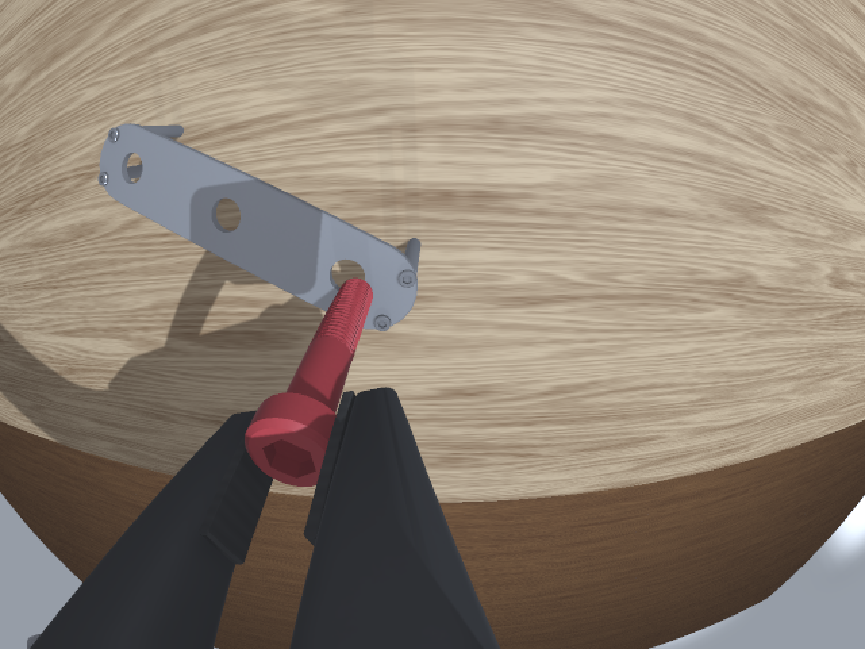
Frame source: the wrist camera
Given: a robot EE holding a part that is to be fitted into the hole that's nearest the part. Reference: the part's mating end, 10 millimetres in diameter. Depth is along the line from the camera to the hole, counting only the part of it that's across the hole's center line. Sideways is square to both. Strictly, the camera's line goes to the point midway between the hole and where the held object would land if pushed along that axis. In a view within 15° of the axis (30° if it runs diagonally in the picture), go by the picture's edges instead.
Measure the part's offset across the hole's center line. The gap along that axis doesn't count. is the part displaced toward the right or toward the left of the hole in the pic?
toward the right

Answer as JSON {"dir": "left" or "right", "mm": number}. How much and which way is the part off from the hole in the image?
{"dir": "right", "mm": 4.7}

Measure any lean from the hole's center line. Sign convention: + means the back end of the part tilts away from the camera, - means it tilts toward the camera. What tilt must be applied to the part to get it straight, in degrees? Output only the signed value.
-2

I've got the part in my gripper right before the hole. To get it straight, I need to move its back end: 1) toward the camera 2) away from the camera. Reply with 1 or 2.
1

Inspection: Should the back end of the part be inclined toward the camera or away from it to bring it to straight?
The back end should be inclined 2° toward the camera.

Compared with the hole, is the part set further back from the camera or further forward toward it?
Further back
